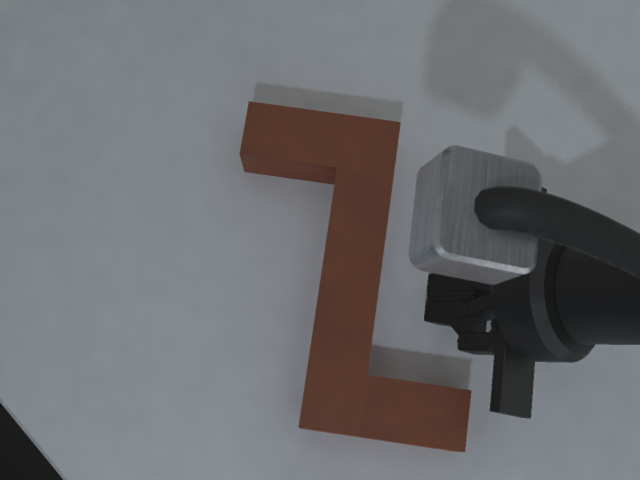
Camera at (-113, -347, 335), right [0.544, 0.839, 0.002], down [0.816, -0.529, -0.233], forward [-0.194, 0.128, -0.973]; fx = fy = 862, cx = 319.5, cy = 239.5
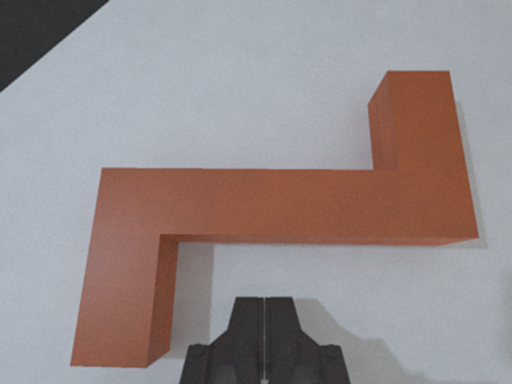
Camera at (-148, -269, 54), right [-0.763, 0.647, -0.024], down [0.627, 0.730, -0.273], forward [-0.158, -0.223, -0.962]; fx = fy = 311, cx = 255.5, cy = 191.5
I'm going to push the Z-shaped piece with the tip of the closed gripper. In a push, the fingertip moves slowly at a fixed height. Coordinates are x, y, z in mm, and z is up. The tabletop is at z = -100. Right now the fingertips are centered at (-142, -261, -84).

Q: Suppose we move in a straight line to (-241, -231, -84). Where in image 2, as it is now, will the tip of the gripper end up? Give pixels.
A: (475, 207)

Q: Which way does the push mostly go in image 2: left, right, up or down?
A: right

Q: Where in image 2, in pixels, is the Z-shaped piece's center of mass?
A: (279, 208)

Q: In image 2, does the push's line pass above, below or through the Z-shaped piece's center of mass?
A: Below it

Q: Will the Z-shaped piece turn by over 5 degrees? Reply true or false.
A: true

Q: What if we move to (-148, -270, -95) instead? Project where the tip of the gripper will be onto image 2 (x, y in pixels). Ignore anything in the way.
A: (261, 279)

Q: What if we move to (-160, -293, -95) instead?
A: (249, 223)
